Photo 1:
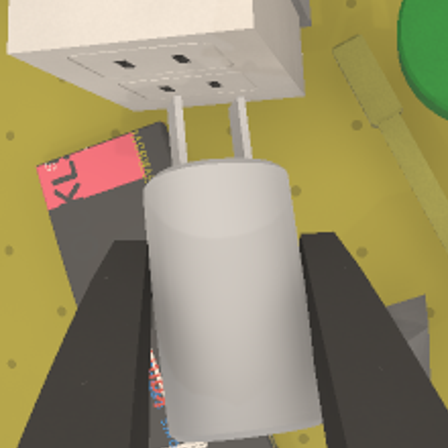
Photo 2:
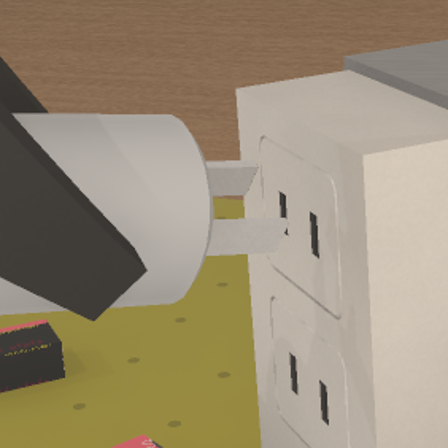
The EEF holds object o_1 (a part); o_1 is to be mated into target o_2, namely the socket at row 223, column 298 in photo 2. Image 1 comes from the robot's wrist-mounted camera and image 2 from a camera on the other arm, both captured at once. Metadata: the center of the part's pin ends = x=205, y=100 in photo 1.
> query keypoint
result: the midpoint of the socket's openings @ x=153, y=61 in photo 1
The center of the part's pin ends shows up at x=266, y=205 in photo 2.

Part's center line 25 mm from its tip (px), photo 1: x=219, y=224
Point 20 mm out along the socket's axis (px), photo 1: x=156, y=154
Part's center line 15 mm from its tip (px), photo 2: x=181, y=208
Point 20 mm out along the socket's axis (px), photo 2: x=189, y=246
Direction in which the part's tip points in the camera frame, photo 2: [0.89, 0.01, 0.46]
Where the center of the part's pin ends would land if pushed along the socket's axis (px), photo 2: x=330, y=193
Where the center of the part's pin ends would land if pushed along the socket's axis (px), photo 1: x=202, y=45
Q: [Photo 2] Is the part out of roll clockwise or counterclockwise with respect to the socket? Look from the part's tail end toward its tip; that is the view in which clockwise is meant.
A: Clockwise
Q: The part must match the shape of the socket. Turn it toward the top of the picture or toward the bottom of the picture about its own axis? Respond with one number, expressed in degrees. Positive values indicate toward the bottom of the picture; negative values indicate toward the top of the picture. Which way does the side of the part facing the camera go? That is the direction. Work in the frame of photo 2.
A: -29
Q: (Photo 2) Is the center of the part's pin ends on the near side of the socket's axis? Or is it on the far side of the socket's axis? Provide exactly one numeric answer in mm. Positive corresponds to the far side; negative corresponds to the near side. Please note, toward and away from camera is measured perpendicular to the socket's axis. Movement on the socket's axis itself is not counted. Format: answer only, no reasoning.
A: -16.0
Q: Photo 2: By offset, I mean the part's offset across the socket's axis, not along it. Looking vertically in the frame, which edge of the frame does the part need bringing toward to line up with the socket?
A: The bottom edge
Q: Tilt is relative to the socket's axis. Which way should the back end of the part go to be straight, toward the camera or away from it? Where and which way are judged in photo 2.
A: Away from the camera, by 9°.
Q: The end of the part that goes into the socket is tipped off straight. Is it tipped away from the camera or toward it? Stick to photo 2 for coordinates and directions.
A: away
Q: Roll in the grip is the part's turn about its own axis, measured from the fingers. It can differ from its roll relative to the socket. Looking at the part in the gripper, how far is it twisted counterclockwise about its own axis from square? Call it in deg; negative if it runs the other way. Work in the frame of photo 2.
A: -16
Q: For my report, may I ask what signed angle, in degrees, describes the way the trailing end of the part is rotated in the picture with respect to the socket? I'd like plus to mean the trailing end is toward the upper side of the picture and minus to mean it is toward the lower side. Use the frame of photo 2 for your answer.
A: +8°
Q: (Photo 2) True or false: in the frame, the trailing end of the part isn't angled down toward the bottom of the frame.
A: True
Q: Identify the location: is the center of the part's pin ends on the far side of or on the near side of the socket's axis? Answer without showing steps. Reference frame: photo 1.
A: Near side
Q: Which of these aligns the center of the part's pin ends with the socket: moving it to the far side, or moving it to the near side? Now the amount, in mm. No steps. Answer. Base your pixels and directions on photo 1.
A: 12.7 mm to the far side
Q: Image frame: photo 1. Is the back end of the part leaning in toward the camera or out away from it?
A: toward
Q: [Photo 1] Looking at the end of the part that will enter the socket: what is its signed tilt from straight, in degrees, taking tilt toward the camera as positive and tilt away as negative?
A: -12°
